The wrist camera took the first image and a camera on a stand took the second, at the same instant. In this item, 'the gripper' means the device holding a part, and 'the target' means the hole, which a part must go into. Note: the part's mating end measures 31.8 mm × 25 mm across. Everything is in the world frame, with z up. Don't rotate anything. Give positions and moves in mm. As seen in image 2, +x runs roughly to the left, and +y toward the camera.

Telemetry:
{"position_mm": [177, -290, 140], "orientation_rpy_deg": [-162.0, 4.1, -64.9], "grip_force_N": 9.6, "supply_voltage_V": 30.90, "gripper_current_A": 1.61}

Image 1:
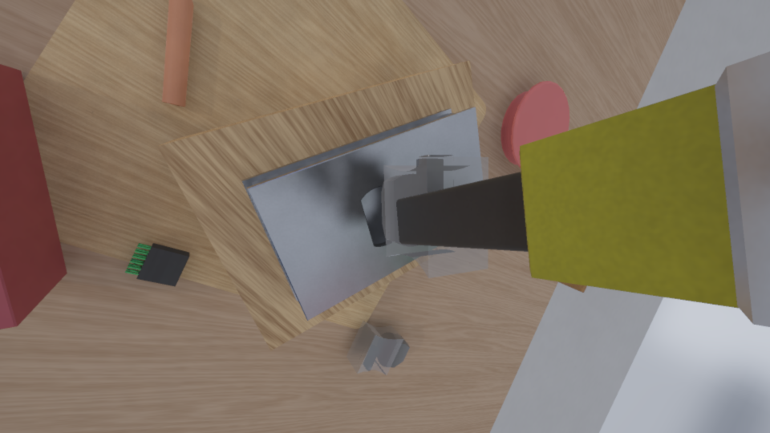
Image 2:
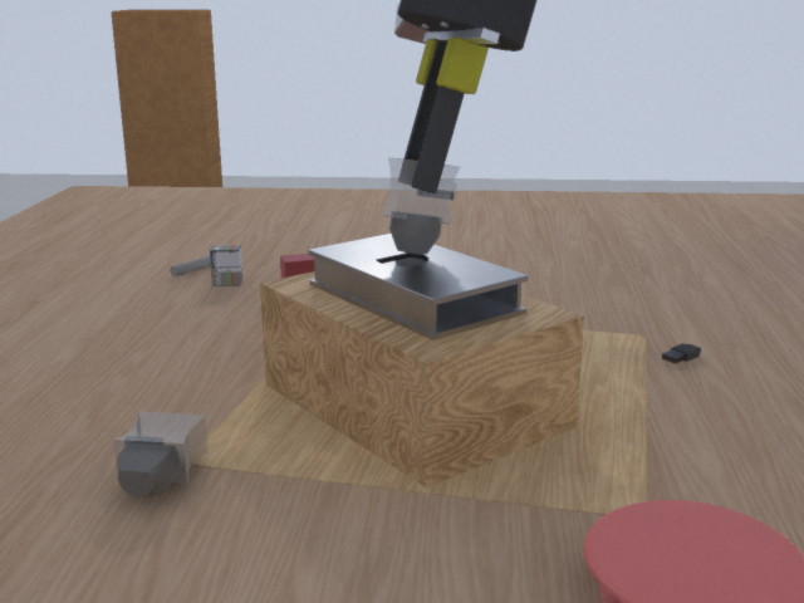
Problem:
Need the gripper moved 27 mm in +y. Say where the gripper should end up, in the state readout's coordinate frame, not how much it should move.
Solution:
[177, -263, 140]
